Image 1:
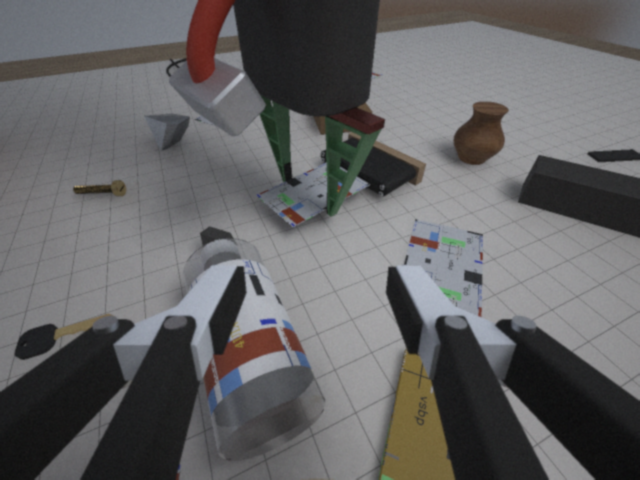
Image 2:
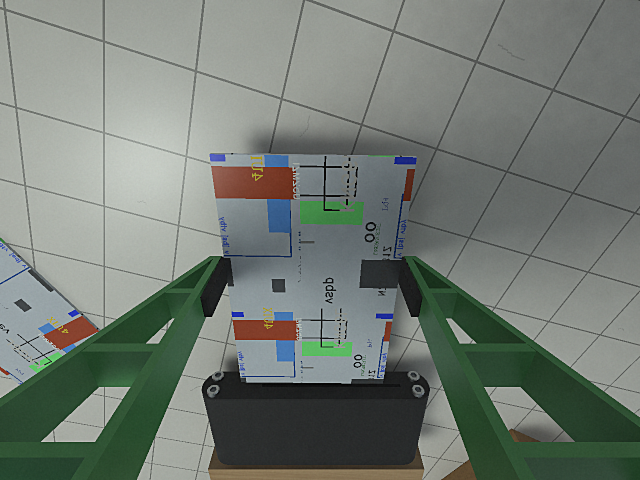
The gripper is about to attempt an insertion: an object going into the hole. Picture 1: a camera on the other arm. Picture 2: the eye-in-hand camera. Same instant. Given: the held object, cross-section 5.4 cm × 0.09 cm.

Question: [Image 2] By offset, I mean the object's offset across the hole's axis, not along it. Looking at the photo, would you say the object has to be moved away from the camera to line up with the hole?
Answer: Yes
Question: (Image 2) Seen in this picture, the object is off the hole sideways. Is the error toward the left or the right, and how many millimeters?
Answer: Toward the left, 7.3 mm
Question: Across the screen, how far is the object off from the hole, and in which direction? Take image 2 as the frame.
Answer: 7.3 mm to the left
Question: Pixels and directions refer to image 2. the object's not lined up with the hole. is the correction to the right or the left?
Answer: to the right
